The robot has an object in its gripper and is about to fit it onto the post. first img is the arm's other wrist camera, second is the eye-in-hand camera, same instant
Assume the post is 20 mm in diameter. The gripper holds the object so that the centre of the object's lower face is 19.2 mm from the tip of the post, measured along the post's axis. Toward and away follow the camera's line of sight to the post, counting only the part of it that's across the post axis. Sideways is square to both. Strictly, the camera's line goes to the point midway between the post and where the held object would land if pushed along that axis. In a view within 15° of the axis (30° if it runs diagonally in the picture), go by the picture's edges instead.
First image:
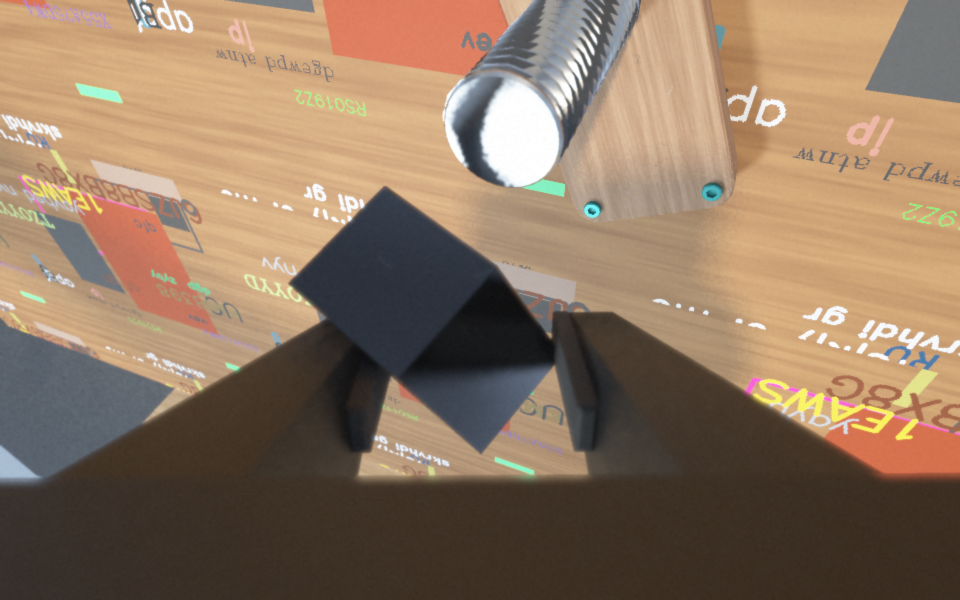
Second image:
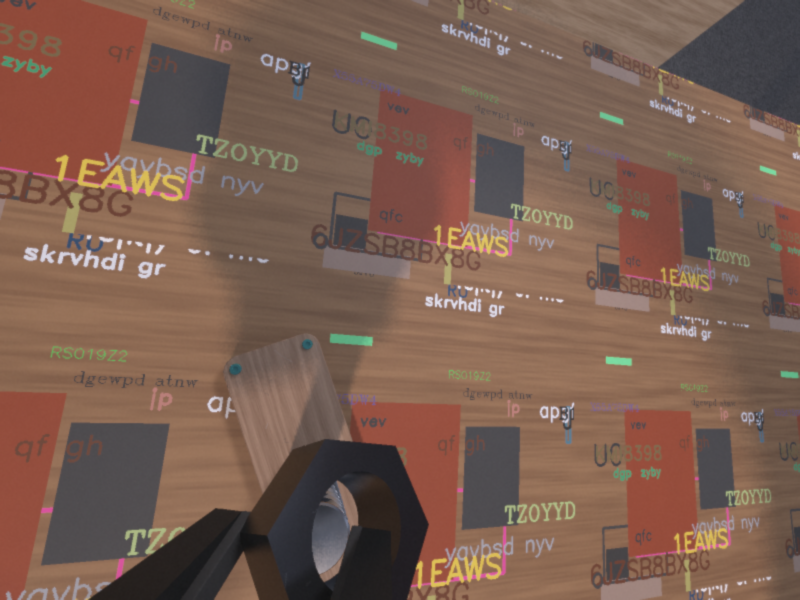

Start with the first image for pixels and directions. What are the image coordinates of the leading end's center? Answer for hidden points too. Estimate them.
(461, 277)
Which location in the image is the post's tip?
(500, 135)
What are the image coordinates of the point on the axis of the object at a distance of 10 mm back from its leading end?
(414, 329)
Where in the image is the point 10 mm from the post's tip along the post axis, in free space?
(475, 169)
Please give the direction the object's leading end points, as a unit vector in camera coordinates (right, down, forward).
[0.65, -0.73, 0.21]
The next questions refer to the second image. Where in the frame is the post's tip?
(315, 540)
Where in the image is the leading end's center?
(320, 527)
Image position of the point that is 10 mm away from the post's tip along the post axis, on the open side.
(317, 561)
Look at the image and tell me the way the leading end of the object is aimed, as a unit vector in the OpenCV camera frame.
[-0.62, 0.42, 0.66]
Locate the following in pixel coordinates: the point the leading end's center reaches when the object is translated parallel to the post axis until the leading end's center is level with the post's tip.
(315, 492)
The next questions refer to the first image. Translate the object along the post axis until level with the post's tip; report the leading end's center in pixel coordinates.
(506, 203)
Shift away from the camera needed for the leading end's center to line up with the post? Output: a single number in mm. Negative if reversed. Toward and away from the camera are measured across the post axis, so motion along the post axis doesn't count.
-10.4
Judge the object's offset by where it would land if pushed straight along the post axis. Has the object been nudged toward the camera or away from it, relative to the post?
Away from it
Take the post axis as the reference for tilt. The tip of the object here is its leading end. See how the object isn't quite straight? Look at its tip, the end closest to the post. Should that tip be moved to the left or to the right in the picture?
Left
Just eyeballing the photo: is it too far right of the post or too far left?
It's too far right.
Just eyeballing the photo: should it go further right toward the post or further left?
It should go further left.
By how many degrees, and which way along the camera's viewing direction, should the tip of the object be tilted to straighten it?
29.3° away from the camera
